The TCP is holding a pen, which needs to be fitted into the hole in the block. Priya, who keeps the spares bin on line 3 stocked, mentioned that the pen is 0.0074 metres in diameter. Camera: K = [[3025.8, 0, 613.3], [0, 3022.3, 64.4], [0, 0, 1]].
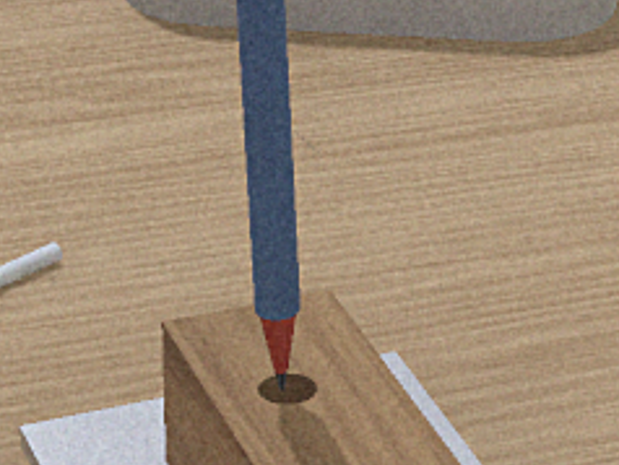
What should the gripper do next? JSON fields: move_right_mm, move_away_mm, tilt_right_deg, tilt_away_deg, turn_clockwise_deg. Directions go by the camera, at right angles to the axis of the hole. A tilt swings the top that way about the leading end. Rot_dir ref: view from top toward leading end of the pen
{"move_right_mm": 0.9, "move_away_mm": 0.7, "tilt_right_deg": 2, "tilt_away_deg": 2, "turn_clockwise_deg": 0}
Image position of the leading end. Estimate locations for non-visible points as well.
(282, 390)
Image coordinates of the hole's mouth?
(287, 388)
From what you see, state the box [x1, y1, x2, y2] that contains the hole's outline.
[257, 373, 317, 404]
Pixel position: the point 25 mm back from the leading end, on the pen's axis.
(274, 259)
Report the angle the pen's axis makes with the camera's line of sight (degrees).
56
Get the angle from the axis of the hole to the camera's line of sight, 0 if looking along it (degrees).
58
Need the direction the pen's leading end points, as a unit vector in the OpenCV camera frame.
[-0.01, 0.89, 0.46]
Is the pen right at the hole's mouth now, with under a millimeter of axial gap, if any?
yes
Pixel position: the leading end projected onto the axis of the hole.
(287, 387)
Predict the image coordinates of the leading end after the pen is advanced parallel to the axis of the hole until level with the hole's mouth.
(282, 391)
